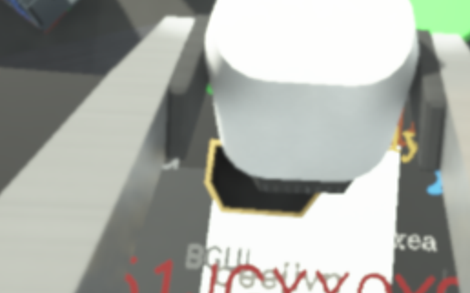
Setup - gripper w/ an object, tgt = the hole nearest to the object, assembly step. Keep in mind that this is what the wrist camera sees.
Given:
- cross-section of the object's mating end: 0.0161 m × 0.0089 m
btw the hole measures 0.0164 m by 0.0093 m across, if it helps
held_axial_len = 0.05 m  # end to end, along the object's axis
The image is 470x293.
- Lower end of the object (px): (304, 160)
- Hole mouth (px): (265, 179)
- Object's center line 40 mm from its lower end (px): (312, 58)
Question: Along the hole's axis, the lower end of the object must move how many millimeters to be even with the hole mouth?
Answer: Unclear when looking along the axis: about 2 to 20 mm. A look from the side would settle it.
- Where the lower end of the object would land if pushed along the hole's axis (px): (303, 180)
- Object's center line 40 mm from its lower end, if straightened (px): (309, 90)
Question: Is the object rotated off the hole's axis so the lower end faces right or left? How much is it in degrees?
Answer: 0°
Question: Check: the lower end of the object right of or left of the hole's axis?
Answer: Right
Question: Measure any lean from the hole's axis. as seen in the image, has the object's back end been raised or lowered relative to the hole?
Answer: it's been raised.
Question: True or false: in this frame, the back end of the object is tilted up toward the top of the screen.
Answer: True
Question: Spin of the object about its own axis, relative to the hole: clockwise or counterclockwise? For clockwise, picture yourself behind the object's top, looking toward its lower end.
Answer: Counterclockwise
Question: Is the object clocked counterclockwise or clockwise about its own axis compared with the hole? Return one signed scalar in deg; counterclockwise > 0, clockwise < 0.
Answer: 2
